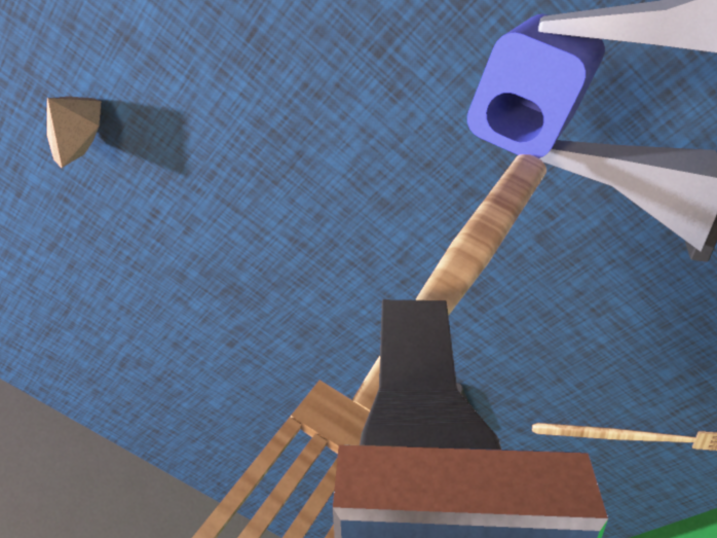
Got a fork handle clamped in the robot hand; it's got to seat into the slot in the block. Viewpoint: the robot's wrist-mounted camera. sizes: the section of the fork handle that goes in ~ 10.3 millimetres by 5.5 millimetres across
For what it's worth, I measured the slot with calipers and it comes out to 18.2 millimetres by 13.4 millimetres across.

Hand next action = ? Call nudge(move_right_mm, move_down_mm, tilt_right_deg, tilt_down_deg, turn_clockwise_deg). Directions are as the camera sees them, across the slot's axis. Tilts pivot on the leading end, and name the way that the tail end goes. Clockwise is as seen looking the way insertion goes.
nudge(-8.2, -12.3, 1, -4, -3)
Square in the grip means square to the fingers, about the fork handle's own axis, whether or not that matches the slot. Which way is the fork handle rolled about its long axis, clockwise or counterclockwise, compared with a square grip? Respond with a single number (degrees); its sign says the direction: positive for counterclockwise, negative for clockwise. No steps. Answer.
-19
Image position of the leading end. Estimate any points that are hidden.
(533, 161)
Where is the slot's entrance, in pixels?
(514, 117)
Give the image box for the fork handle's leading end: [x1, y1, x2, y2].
[524, 154, 543, 168]
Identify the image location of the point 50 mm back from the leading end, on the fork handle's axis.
(483, 234)
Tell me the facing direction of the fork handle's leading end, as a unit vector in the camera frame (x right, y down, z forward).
[0.48, -0.53, 0.70]
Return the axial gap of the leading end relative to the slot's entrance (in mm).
1 mm
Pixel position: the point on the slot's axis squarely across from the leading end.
(513, 118)
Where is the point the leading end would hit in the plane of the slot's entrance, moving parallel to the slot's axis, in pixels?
(534, 160)
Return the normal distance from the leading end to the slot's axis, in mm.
15 mm
